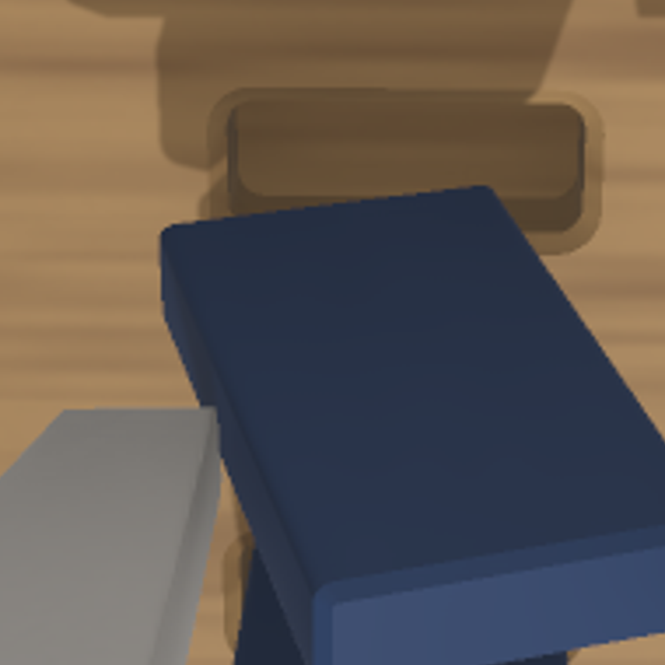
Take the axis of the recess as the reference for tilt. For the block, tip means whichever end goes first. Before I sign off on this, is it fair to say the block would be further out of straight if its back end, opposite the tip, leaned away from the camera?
Yes
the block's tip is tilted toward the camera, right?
yes
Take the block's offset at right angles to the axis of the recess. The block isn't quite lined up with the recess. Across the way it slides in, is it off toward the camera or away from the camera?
away
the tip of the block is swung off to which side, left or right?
left
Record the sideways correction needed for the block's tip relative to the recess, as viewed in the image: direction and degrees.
Right, 18.8°
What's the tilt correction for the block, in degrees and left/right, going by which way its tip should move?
18.8° right
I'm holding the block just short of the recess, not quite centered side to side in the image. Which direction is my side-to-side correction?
Rightward.
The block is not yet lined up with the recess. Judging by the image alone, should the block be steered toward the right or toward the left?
Toward the right
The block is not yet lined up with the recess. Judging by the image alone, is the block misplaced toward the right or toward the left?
Toward the left
